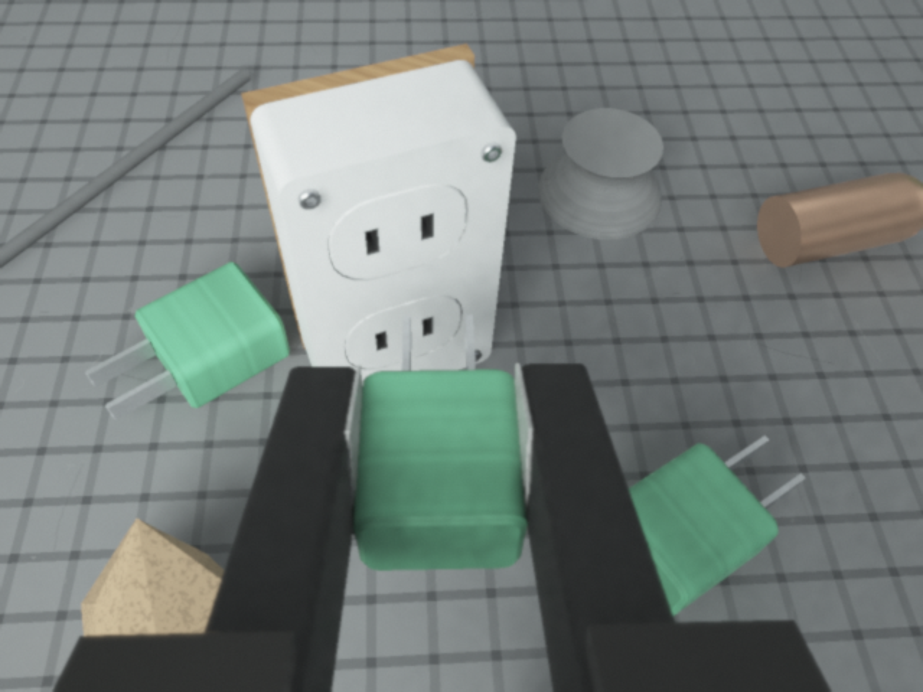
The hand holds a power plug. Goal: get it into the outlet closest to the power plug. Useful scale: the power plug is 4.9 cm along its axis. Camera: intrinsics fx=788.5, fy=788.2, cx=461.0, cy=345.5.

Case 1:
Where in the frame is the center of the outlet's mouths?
(400,234)
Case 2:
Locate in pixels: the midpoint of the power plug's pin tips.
(438,324)
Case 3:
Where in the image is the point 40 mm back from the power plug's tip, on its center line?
(440,498)
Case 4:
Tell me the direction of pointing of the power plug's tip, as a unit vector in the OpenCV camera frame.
[-0.03, -0.78, 0.62]
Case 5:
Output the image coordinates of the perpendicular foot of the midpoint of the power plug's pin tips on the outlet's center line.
(438,314)
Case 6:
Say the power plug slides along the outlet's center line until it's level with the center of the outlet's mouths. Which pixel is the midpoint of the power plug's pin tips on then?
(400,244)
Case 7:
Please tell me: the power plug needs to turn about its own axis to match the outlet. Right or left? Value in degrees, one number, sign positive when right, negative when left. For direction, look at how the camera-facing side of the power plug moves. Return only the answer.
0
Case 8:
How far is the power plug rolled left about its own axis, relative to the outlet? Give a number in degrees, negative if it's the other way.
0
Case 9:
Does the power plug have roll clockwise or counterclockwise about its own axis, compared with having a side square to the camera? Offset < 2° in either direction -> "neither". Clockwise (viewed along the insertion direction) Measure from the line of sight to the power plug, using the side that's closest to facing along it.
neither
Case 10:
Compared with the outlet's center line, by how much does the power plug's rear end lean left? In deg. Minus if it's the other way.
+19
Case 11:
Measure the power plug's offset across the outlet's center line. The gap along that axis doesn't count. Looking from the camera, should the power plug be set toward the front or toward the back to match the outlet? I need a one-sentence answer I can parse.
It should be set toward the front.
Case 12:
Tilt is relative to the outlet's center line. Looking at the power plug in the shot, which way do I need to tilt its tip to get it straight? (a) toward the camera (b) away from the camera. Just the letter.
a
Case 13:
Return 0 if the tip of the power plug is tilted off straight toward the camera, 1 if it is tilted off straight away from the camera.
1
